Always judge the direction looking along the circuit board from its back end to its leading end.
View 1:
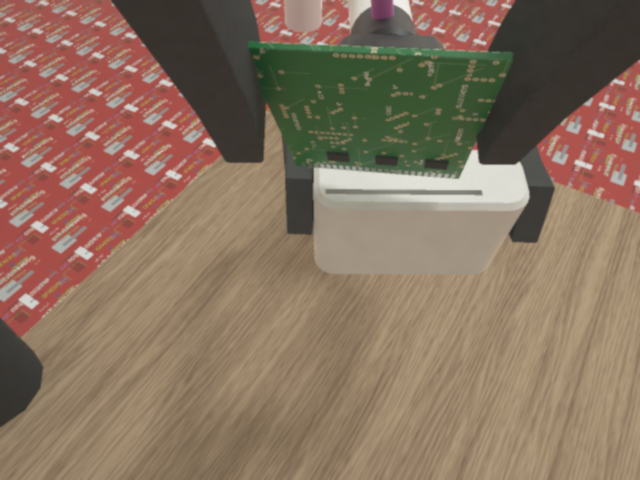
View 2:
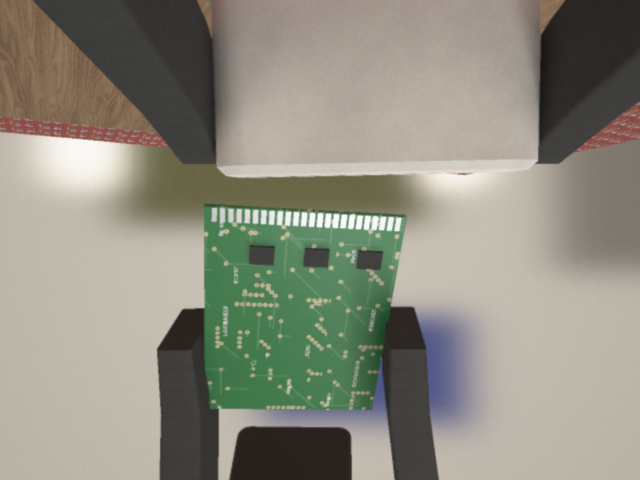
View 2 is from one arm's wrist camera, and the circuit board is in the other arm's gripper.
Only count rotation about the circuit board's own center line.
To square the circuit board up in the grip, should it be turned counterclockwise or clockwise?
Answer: counterclockwise
